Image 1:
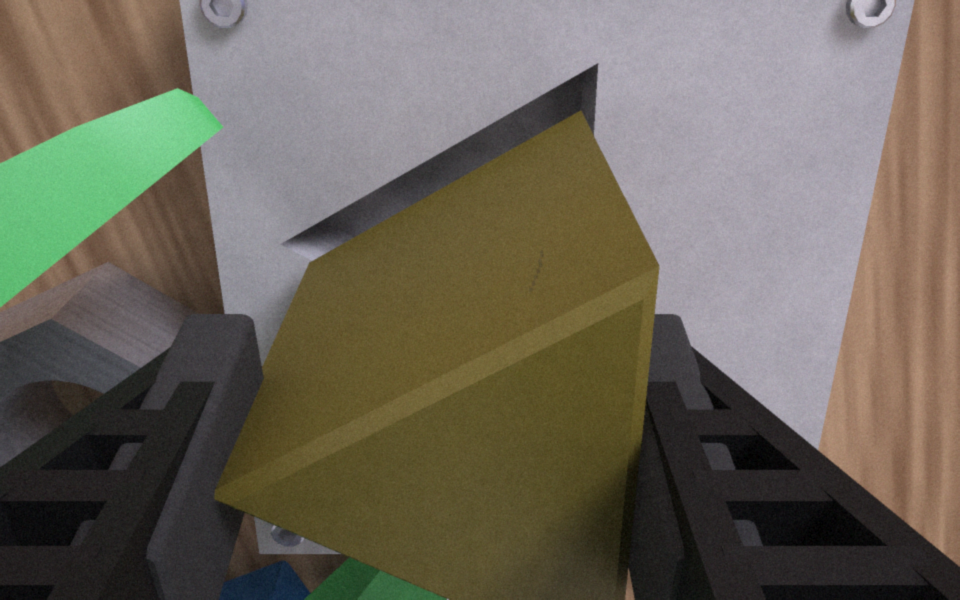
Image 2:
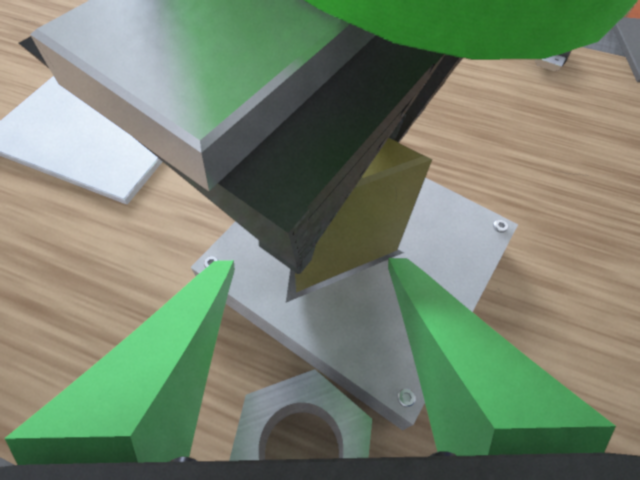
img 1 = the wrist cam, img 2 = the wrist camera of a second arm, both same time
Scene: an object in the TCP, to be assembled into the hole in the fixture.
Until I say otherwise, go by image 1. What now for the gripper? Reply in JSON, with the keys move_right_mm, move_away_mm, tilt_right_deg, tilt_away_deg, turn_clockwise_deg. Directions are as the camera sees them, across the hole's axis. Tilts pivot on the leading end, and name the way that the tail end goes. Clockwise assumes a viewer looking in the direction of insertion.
{"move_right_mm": 0.0, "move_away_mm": -1.5, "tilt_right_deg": 0, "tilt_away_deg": 0, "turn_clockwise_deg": 0}
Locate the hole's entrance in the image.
x=484, y=244
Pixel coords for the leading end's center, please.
x=484, y=258
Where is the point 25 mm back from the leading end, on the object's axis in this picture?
x=487, y=347
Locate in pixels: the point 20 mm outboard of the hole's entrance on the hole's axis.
x=486, y=308
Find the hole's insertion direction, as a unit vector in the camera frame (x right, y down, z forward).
[0.00, -0.43, 0.90]
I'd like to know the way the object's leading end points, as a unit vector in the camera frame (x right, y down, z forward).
[0.00, -0.43, 0.90]
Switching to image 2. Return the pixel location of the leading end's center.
x=333, y=246
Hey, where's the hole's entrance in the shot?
x=330, y=246
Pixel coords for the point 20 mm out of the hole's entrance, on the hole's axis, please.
x=332, y=217
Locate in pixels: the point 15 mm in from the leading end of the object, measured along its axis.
x=336, y=224
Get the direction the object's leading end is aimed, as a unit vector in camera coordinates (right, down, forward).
[-0.02, 0.51, 0.86]
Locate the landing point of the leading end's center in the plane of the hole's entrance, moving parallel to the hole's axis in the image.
x=333, y=248
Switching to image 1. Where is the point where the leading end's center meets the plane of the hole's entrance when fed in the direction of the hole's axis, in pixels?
x=484, y=254
